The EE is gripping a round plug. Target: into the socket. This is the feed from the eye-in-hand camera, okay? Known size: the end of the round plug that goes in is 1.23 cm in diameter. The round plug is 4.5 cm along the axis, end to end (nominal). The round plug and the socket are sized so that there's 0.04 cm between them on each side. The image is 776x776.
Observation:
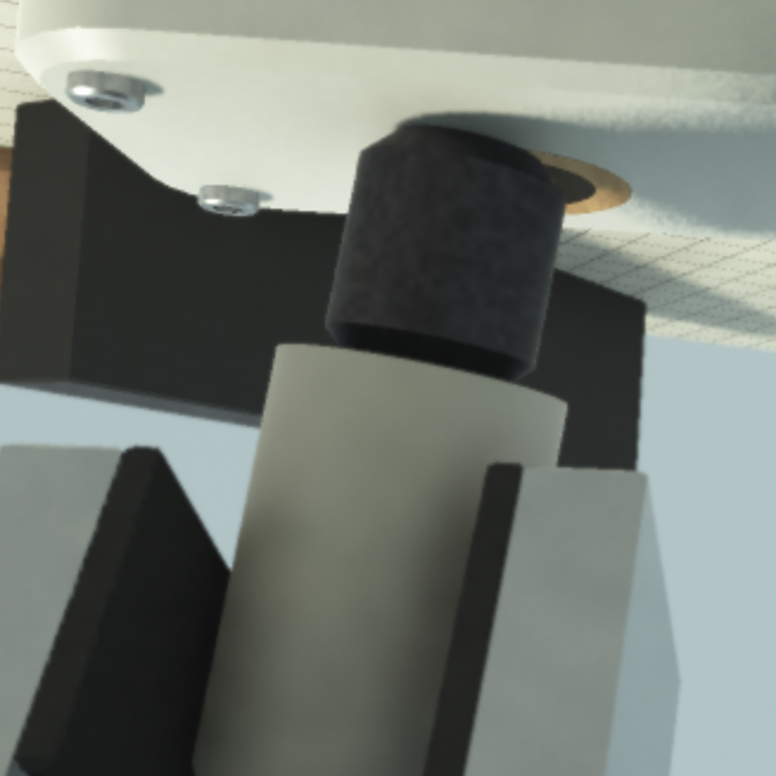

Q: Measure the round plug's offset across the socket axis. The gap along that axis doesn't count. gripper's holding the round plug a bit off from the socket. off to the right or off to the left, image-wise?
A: to the left
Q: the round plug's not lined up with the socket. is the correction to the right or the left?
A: to the right
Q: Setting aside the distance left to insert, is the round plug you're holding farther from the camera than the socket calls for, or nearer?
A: Nearer
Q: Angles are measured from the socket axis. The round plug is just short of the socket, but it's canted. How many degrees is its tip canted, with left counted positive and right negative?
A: -7°
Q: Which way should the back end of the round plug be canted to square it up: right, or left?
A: It should be canted right.
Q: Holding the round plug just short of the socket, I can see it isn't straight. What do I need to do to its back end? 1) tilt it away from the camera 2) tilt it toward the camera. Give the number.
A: 2
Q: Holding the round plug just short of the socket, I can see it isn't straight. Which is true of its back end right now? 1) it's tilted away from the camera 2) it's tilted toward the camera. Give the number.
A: 1
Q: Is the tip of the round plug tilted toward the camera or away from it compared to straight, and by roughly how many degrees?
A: Toward the camera, 2°
